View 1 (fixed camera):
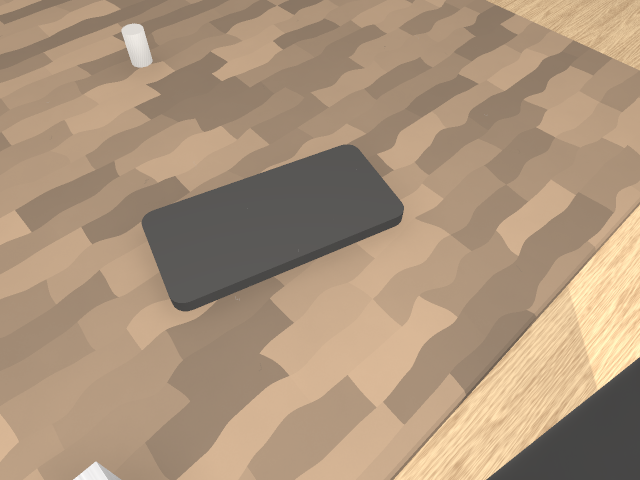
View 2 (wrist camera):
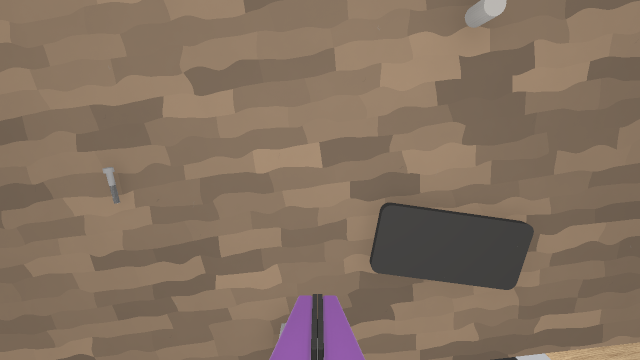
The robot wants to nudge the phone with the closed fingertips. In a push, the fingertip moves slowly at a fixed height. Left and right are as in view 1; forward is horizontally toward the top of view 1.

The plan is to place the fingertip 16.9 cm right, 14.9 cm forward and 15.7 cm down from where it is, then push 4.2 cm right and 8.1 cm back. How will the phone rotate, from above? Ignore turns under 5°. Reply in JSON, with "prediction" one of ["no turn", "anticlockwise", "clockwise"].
{"prediction": "clockwise"}
